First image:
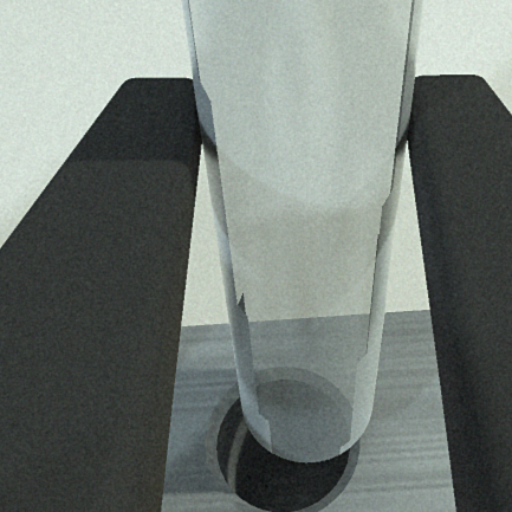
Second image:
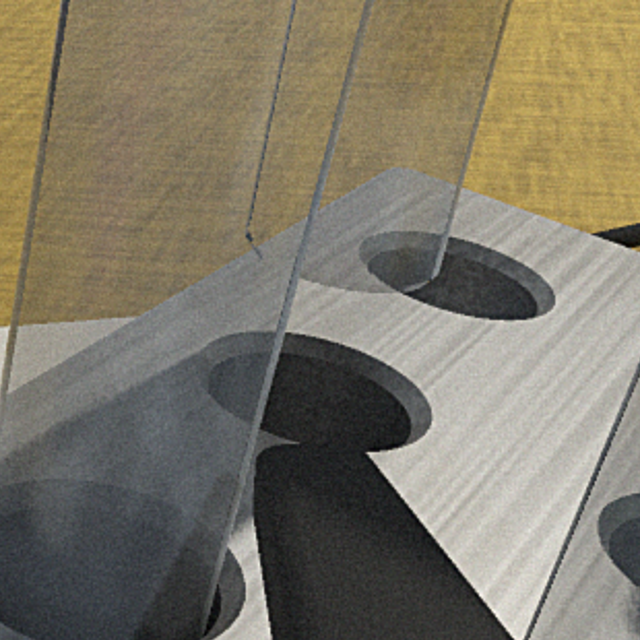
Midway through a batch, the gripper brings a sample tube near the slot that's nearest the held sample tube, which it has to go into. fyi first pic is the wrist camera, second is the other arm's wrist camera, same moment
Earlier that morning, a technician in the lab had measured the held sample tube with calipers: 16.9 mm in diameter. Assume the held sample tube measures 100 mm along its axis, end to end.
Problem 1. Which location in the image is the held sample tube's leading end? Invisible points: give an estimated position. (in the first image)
(307, 400)
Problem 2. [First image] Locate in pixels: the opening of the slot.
(282, 441)
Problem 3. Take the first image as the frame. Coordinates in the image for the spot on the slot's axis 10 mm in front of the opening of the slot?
(276, 420)
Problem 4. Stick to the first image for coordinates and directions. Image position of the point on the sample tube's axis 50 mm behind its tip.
(305, 202)
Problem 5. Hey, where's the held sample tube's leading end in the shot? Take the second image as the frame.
(339, 259)
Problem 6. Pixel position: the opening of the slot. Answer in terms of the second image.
(313, 388)
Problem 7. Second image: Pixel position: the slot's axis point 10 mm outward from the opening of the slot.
(343, 283)
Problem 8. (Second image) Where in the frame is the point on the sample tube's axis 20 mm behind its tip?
(396, 20)
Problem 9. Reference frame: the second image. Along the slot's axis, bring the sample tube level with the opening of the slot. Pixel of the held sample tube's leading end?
(309, 363)
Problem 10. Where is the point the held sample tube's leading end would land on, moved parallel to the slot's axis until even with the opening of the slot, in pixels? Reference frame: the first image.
(311, 422)
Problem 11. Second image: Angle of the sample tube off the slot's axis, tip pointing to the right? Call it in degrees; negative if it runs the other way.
2
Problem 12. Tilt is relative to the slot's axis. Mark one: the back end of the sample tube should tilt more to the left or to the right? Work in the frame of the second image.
right
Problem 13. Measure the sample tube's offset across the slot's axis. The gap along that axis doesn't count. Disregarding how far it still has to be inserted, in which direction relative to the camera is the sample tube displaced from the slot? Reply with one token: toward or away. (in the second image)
away
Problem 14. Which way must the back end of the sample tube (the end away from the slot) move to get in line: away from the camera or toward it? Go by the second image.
Toward it
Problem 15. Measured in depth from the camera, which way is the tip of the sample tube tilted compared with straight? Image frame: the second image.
Toward the camera
